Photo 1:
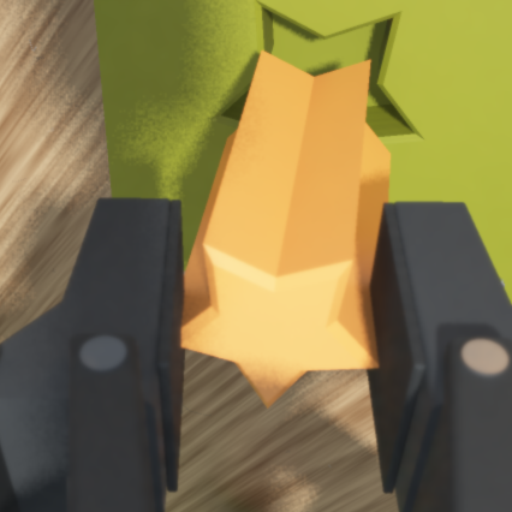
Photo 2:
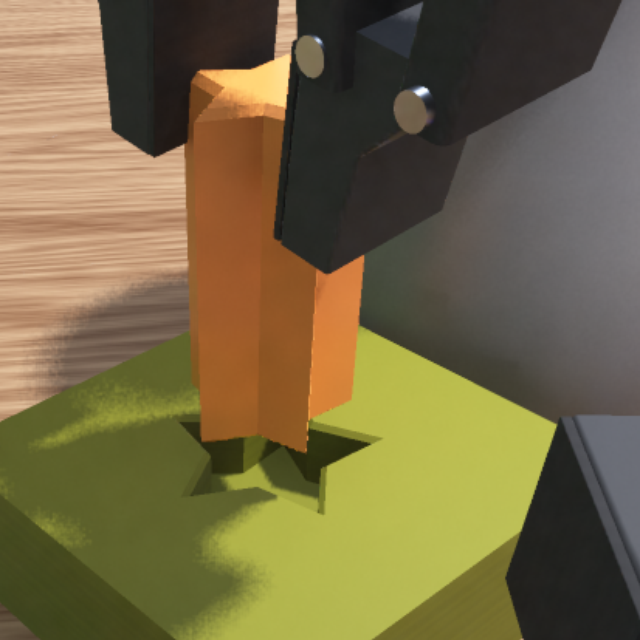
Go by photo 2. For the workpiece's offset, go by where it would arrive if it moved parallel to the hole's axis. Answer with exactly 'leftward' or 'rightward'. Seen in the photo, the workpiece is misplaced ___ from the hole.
leftward
